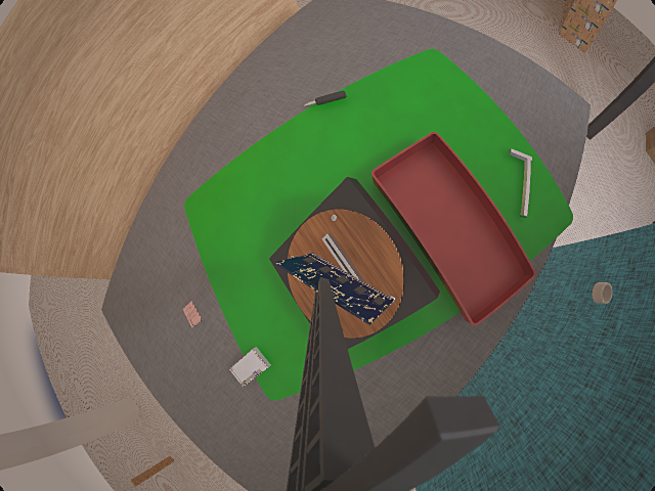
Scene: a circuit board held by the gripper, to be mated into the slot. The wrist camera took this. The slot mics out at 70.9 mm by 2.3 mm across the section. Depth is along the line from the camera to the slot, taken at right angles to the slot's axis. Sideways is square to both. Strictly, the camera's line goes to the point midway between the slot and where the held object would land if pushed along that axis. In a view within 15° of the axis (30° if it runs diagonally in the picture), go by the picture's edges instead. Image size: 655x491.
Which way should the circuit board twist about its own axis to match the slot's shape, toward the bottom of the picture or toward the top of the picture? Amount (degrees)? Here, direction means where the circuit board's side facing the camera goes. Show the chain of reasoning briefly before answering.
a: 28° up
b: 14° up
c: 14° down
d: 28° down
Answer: Across its leading end, its midline runs from (314, 254) to (392, 299)
Matched to the slot, that would run from (324, 237) to (377, 314)
So it's rolled about 28° toward the top of the picture
So: d
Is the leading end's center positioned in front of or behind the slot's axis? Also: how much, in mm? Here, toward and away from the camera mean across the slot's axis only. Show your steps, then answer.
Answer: Leading end at (350, 275), slot at (348, 271)
Gap along the axis ≈ 34.4 mm
Pushed straight in, it lands at (369, 266)
Its miss has a component of 21.3 px toward the viewer
Scale that way ≈ 1.05 px/mm
Offset = 21.3 / 1.05 = 20.3 mm
So: 20.3 mm in front
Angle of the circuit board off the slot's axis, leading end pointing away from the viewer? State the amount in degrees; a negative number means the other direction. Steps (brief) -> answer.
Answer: If it were straight, the circuit board would be seen about 30° from end-on
It's seen about 30° from end-on
Its tail end leans 30 - 30 = 0°
So: 0
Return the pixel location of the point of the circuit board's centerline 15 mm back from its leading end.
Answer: (340, 280)
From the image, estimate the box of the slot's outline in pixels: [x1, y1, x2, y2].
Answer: [325, 238, 372, 305]
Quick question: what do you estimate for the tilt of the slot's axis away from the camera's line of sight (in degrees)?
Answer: 30
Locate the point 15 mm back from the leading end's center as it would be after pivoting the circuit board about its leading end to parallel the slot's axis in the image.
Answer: (340, 280)
